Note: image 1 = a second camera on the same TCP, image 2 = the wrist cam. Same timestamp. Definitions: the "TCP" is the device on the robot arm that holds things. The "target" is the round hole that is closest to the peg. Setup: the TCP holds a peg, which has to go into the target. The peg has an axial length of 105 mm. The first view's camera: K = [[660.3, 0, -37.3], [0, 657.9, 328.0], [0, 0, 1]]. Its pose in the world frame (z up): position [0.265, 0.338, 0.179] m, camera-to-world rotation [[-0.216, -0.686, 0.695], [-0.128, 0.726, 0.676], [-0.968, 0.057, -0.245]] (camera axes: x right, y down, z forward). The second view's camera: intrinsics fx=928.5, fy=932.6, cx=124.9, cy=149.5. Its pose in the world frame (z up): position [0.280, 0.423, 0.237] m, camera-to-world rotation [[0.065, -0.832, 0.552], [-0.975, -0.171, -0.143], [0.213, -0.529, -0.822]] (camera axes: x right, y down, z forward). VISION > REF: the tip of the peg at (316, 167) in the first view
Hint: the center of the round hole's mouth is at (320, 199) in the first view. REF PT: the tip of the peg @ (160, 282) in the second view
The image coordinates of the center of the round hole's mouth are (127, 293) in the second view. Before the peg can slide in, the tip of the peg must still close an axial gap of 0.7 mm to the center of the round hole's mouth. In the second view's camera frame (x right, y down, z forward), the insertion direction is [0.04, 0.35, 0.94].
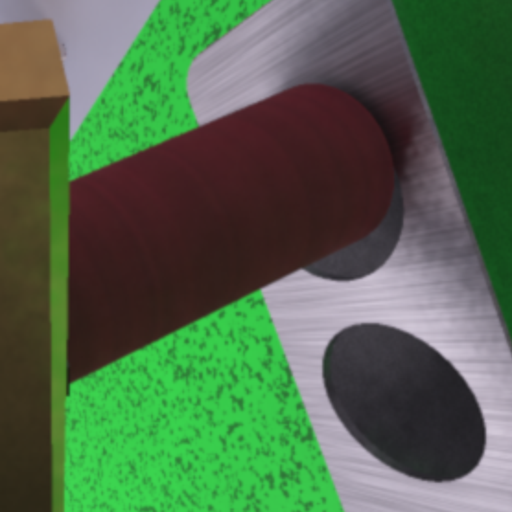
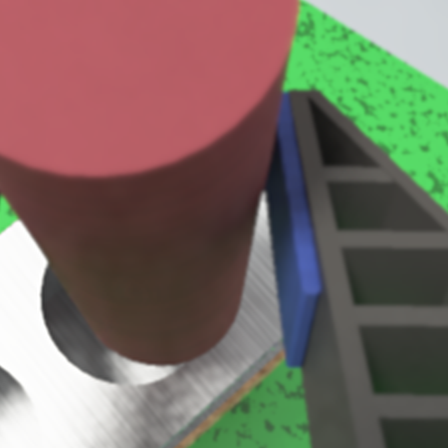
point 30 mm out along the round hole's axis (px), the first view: (186, 257)
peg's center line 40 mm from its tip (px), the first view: (128, 253)
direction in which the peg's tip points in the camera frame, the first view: [0.89, -0.41, 0.21]
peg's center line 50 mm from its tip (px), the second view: (144, 201)
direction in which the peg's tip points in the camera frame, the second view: [0.08, 0.34, 0.94]
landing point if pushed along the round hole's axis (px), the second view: (160, 283)
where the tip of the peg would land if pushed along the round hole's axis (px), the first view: (319, 166)

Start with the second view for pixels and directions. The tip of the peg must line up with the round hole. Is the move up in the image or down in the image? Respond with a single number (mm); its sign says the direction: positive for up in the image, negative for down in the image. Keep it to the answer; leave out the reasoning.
-1.8

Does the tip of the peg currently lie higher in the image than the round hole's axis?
yes

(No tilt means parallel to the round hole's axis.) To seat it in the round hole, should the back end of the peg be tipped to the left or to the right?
right

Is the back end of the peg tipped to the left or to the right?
left

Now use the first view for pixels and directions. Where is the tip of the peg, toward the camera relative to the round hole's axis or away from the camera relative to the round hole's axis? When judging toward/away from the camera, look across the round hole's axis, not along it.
toward

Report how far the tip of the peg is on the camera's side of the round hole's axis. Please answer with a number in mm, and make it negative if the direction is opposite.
+2.9
